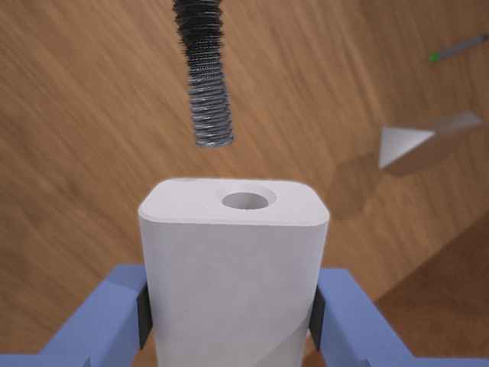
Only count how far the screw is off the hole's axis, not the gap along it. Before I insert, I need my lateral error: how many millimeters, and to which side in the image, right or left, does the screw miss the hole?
8.8 mm, left

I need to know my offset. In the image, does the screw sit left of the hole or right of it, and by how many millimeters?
Left of it, 8.8 mm

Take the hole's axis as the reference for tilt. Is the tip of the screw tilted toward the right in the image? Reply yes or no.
yes

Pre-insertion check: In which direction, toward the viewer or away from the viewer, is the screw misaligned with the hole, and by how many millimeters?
Away from the viewer, 10.3 mm

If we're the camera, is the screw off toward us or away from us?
away from us

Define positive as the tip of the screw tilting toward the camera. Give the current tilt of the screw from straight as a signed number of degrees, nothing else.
-3.8

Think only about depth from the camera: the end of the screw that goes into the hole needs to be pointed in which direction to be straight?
Toward the camera
